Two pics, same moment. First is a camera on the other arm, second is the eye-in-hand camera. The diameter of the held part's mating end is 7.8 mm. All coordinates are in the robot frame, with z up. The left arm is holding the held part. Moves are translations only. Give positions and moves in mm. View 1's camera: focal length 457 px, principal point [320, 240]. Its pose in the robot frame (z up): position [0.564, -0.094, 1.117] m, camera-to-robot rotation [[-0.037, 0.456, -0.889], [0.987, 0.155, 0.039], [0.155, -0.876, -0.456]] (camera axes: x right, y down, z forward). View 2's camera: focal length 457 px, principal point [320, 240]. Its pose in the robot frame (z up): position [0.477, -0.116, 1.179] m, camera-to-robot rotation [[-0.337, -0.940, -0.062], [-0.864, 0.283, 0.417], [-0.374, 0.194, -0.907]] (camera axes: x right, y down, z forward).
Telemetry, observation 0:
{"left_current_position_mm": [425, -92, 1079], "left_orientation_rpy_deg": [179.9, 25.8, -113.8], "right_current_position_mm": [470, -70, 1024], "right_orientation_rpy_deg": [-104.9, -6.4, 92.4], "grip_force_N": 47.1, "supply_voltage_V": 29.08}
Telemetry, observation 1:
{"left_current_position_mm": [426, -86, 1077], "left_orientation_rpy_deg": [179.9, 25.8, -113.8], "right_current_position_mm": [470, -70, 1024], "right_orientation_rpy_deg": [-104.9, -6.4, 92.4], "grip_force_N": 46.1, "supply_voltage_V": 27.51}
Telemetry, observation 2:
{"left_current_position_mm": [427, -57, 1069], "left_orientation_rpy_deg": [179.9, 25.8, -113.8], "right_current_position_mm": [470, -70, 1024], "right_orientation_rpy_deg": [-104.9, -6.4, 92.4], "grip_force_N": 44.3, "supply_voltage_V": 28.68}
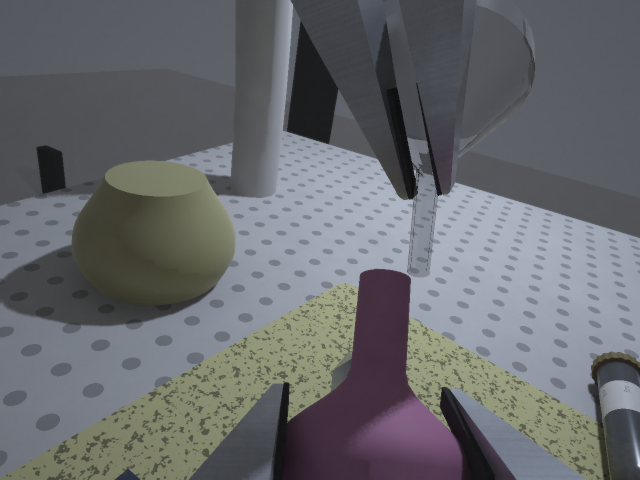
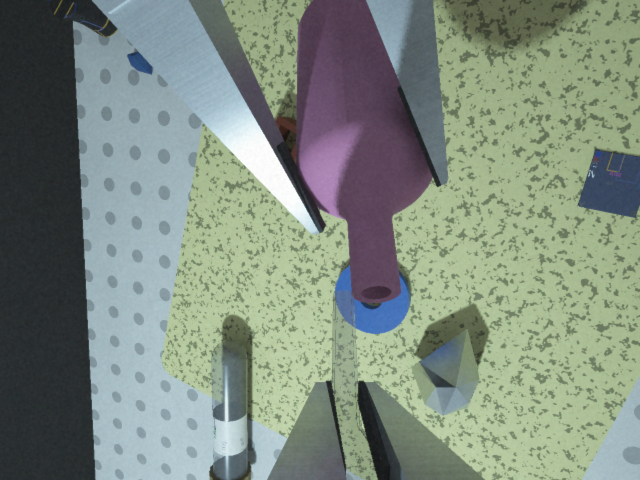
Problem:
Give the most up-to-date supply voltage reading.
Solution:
28.68 V
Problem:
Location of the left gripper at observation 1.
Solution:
[426, -86, 1077]
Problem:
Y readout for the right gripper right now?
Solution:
-70
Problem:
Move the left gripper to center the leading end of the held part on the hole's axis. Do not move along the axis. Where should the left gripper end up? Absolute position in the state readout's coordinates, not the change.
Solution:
[423, -65, 1064]
